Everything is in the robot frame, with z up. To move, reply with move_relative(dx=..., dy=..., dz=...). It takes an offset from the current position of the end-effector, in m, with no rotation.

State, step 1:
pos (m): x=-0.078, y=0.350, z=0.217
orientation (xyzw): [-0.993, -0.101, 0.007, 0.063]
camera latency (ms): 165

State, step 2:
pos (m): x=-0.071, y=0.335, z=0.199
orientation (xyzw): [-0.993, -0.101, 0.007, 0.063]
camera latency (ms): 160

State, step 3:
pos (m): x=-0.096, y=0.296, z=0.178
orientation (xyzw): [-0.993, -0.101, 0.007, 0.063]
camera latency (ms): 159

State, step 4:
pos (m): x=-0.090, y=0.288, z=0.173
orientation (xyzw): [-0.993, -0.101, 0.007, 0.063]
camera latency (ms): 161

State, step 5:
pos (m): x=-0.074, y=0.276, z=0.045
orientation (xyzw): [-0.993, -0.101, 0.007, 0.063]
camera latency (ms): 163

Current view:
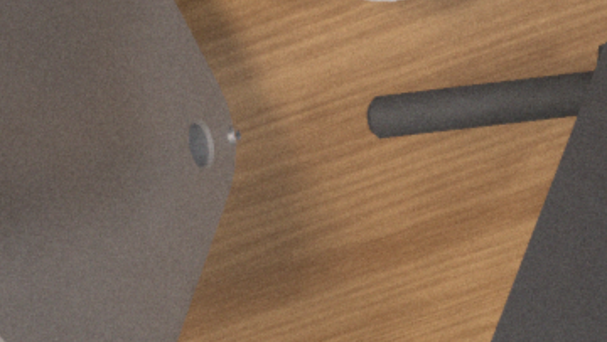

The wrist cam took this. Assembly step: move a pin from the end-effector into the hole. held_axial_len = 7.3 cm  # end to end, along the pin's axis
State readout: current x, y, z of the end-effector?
x=-0.074, y=0.276, z=0.045
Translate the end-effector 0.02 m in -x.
move_relative(dx=-0.020, dy=0.000, dz=0.000)
